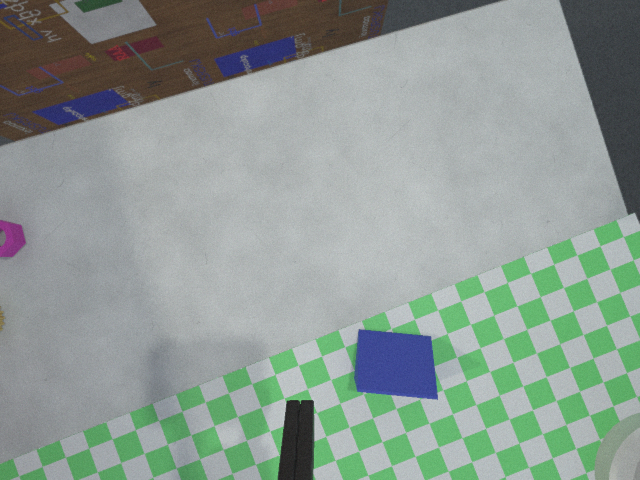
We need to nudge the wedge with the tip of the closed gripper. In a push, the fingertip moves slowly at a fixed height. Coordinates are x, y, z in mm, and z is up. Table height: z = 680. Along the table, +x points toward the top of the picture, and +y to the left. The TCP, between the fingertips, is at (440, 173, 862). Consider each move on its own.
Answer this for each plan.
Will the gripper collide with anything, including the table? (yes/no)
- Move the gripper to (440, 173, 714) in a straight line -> no
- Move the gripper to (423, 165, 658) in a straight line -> yes
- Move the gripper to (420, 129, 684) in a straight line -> yes
